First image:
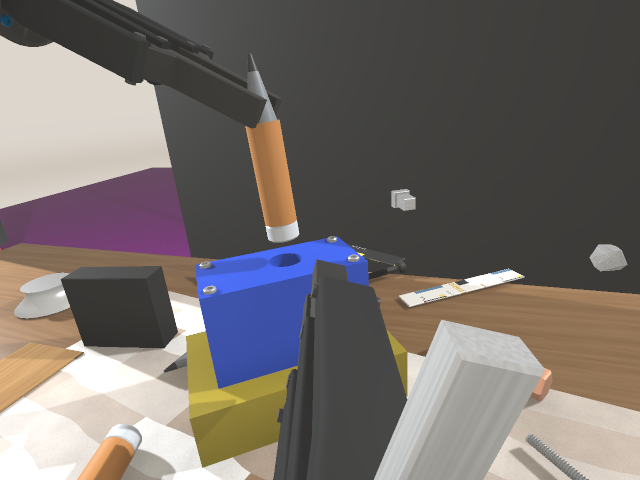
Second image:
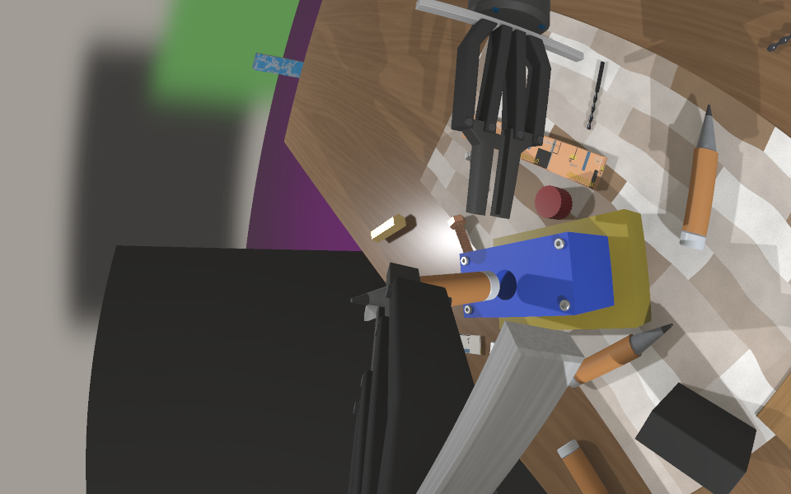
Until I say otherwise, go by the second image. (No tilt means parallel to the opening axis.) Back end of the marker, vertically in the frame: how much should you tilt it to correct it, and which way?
2°, up
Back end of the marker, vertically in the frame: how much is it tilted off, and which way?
2°, down
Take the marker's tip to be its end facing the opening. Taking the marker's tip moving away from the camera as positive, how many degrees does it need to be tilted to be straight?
-3°
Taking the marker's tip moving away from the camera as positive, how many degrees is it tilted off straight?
3°
